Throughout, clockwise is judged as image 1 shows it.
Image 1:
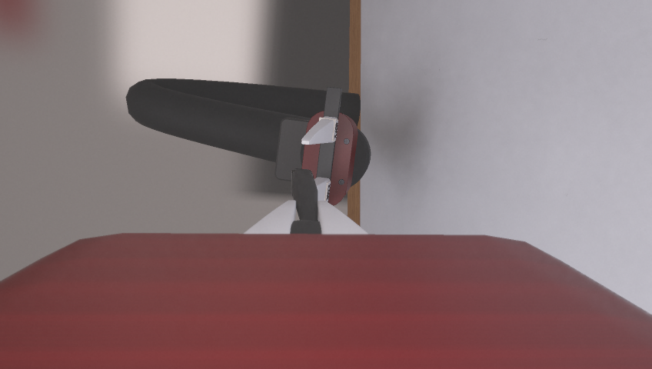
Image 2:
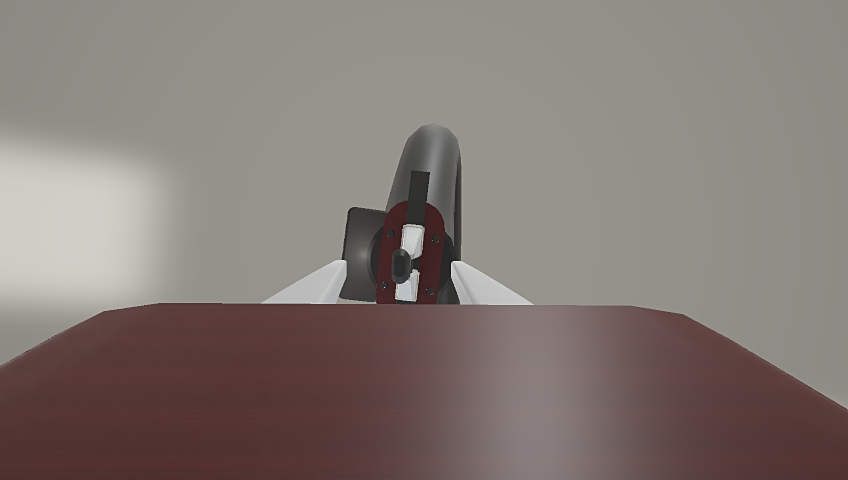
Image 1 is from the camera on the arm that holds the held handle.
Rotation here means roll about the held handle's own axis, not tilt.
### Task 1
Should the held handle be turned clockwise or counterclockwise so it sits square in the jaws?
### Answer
counterclockwise
